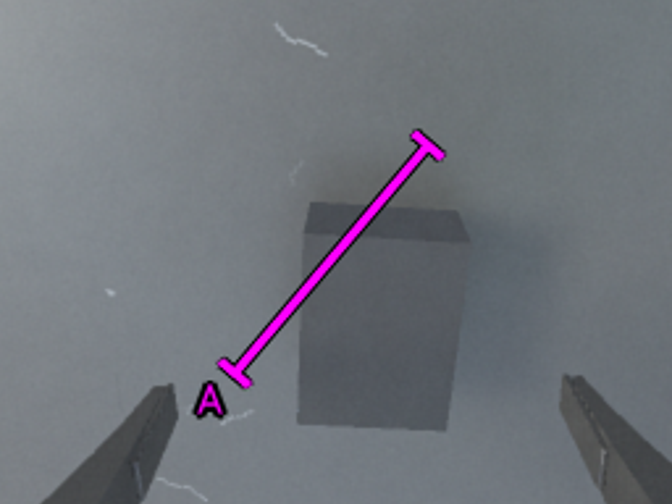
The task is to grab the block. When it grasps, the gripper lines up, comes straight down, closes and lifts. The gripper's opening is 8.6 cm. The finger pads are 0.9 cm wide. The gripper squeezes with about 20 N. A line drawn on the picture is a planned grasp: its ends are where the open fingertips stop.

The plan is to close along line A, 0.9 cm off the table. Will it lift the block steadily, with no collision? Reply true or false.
false
